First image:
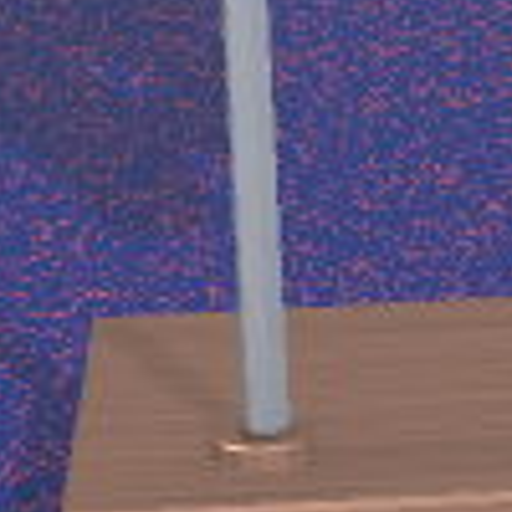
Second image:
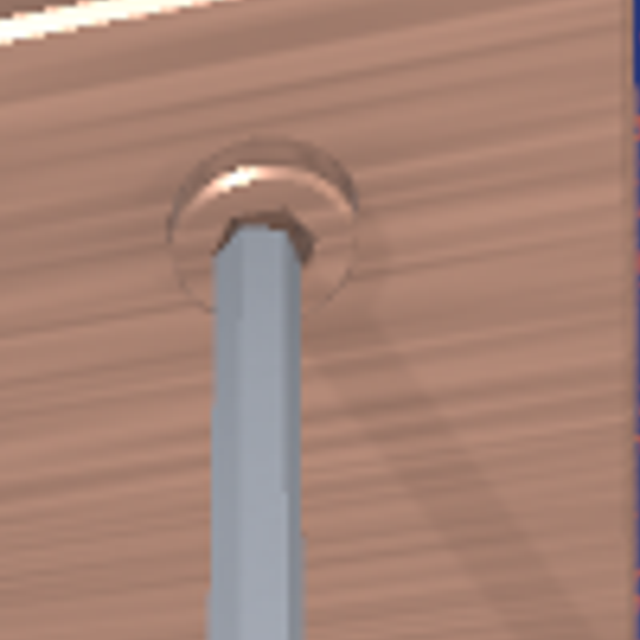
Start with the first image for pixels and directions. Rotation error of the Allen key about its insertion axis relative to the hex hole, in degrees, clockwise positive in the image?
+17

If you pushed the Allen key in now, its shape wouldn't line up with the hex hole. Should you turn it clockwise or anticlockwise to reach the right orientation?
Turn it anticlockwise.

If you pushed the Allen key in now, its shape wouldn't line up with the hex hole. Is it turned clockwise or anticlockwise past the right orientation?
It's turned clockwise past it.
